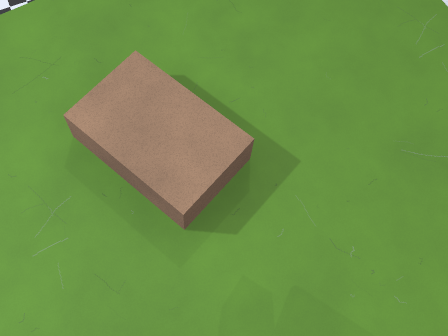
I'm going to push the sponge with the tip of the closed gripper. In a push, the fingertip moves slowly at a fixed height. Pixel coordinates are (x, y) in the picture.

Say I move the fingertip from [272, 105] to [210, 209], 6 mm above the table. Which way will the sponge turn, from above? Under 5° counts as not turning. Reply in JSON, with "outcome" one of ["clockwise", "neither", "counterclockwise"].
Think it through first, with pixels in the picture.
In the picture, it goes mostly down.
The center of mass is at [159, 137]. Projected to the push's height, it's at [160, 143].
The push's line passes right of the center of mass.
Pushing down, right of the center of mass, turns it clockwise.
Answer: {"outcome": "clockwise"}
